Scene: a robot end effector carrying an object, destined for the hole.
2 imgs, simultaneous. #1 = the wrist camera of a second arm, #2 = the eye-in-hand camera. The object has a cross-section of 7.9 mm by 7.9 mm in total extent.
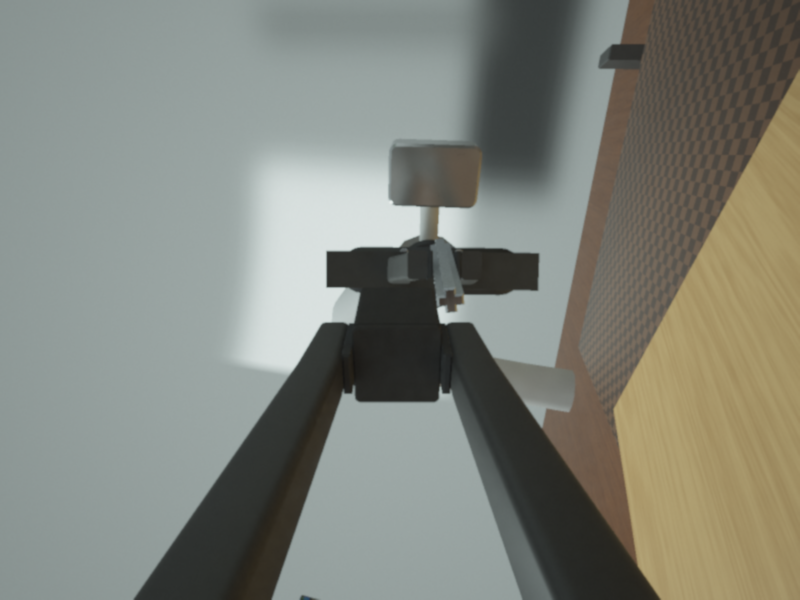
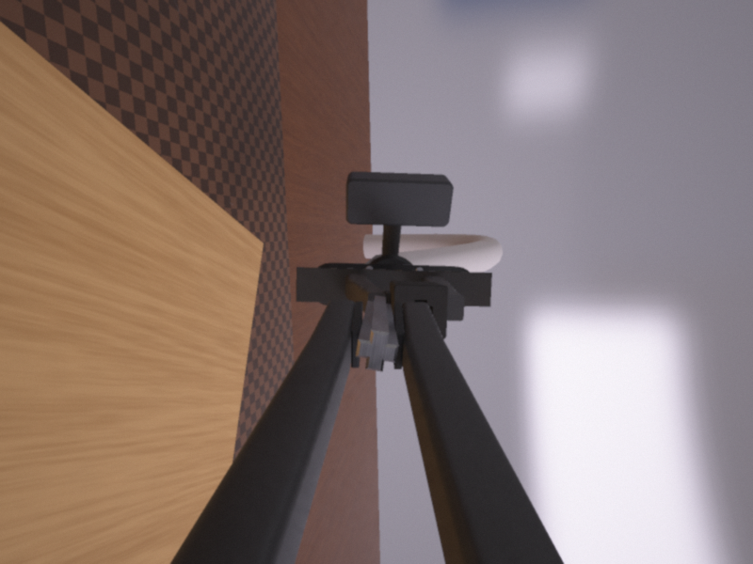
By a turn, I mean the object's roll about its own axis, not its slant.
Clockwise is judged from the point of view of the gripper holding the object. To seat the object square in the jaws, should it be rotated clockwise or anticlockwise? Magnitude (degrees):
7.3 degrees anticlockwise
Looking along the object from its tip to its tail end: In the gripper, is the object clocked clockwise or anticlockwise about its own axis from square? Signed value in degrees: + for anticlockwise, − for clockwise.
+7.3
